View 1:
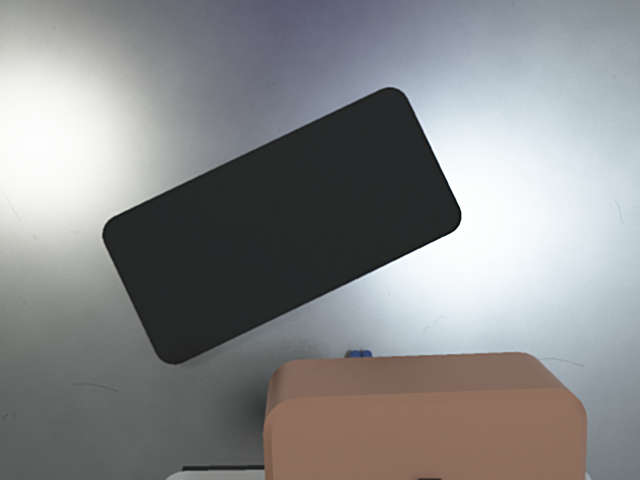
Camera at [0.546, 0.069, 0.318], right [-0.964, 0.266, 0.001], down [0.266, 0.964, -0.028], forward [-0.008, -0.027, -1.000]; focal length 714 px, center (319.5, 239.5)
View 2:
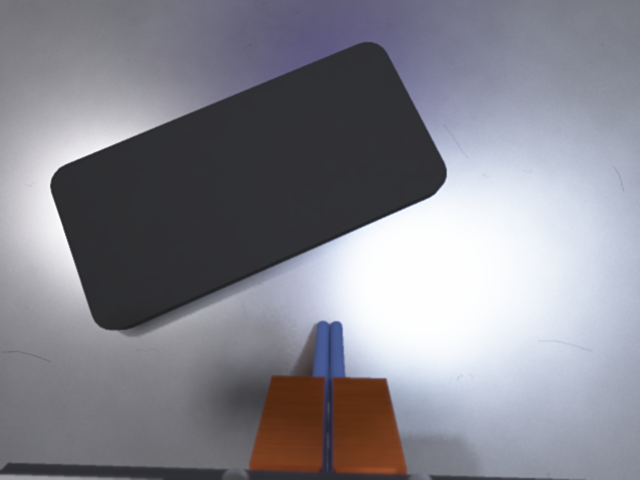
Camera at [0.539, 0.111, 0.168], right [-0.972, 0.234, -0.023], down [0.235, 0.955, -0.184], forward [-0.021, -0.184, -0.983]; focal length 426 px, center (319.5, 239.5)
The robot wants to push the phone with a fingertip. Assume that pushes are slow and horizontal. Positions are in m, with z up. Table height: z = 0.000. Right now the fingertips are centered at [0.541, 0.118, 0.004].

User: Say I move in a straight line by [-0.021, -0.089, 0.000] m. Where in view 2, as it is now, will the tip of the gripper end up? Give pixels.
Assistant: [326, 113]

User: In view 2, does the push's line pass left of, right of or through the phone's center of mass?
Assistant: Right of it

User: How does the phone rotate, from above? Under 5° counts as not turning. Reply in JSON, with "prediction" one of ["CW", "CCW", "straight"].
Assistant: {"prediction": "CCW"}

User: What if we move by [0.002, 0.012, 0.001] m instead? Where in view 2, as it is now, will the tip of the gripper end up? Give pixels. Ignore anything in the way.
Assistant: [332, 375]

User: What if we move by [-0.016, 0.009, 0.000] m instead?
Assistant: [377, 354]

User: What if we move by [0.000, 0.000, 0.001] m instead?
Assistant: [329, 340]
